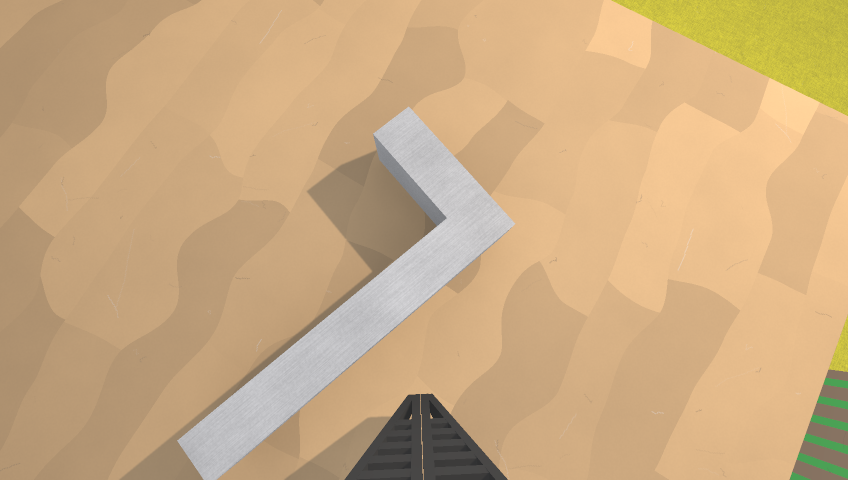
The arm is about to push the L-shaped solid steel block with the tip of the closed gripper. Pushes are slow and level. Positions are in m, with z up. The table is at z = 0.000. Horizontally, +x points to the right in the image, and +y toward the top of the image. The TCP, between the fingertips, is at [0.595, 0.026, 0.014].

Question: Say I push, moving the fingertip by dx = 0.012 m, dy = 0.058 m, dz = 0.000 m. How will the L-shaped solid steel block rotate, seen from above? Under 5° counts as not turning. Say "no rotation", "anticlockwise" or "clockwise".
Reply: anticlockwise

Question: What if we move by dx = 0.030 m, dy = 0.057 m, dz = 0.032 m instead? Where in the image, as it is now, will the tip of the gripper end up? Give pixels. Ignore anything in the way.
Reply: [512, 235]

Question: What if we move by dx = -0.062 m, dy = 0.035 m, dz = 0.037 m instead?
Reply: [215, 303]

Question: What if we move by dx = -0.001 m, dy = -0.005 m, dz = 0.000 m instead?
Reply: [418, 413]

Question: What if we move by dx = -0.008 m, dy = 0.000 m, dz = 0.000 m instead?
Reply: [400, 399]
